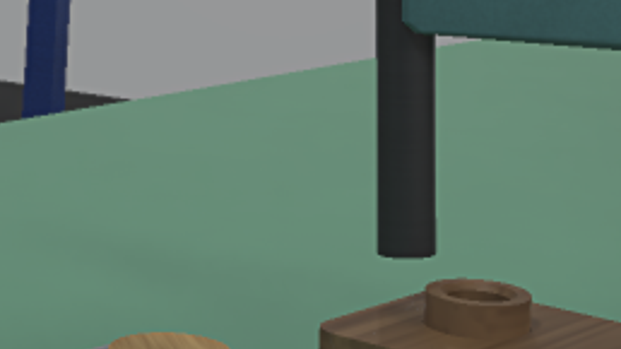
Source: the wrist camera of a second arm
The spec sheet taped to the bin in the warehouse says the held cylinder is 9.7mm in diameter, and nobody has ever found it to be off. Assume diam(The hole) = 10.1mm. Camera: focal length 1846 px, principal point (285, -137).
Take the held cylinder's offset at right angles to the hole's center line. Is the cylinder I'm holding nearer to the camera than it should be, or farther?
It's farther than it should be.
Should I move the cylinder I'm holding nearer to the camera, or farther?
I should move it nearer.
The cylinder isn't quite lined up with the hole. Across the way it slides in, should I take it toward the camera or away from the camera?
toward
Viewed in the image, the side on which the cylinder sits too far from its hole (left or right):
Left
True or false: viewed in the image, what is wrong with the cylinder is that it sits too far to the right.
False
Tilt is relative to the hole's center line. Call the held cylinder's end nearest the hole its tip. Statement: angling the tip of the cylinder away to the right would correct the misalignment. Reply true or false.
false
